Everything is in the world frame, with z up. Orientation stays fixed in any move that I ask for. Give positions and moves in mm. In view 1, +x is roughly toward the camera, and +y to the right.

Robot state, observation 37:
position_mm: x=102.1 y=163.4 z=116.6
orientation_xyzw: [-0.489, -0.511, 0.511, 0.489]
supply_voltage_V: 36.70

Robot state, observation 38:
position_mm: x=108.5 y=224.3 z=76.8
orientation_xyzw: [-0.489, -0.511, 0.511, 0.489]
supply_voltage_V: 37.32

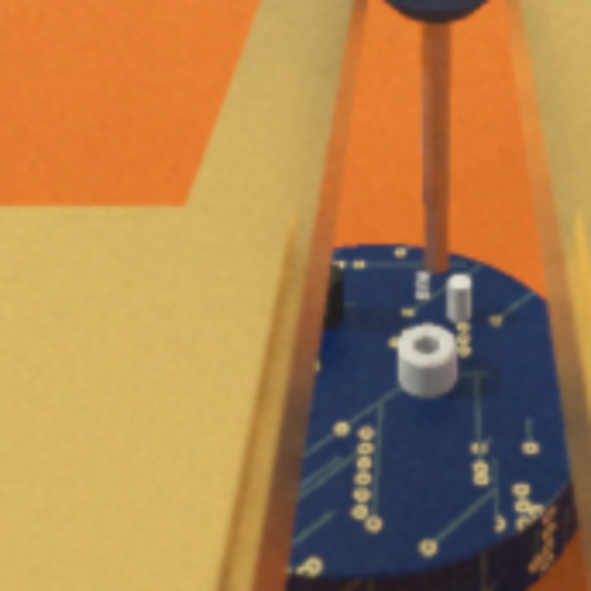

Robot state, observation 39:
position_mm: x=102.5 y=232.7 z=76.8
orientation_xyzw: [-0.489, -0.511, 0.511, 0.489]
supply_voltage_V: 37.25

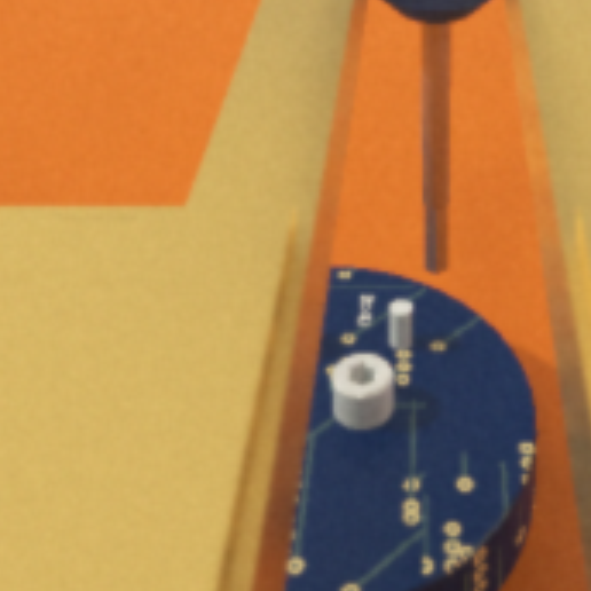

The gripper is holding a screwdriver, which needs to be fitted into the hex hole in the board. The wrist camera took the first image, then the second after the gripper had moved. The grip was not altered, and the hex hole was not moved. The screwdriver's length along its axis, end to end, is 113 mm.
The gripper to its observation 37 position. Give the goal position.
x=102.1 y=163.4 z=116.6

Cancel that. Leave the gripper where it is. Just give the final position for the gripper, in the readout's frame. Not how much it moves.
x=102.5 y=232.7 z=76.8
